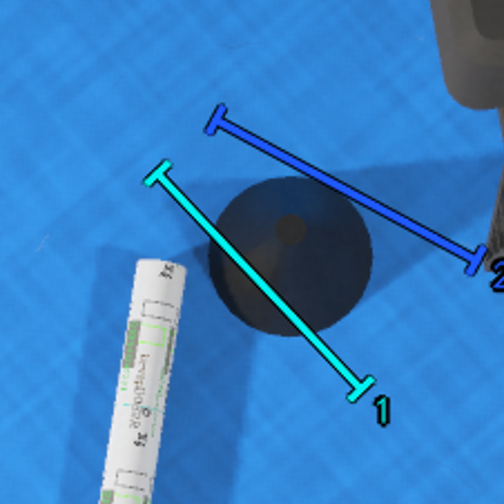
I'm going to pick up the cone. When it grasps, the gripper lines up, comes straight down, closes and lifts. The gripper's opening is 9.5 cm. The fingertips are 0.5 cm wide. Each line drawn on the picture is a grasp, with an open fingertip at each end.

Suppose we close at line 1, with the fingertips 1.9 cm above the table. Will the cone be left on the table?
Yes.
